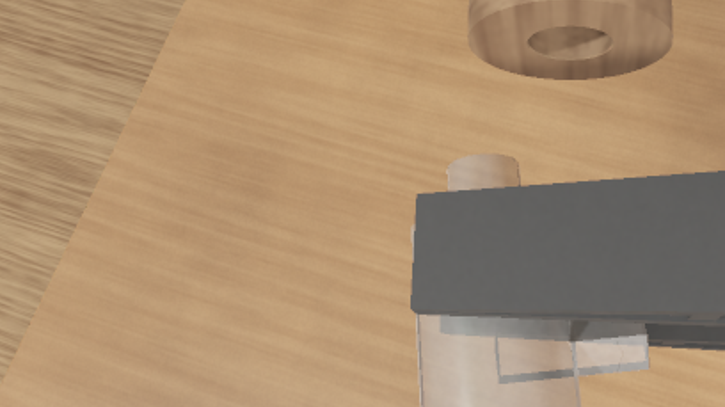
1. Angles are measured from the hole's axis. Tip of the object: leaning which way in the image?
Left

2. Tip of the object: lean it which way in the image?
Right

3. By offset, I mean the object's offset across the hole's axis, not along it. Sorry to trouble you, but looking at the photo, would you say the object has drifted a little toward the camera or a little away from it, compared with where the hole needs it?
away

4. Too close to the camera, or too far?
Too far.

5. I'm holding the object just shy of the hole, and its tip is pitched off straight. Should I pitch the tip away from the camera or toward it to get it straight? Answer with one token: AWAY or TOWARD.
TOWARD

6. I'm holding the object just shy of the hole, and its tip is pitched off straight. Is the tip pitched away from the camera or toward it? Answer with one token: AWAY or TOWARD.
AWAY

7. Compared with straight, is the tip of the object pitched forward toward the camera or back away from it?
The tip is pitched back away from the camera.

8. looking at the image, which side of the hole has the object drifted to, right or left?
left
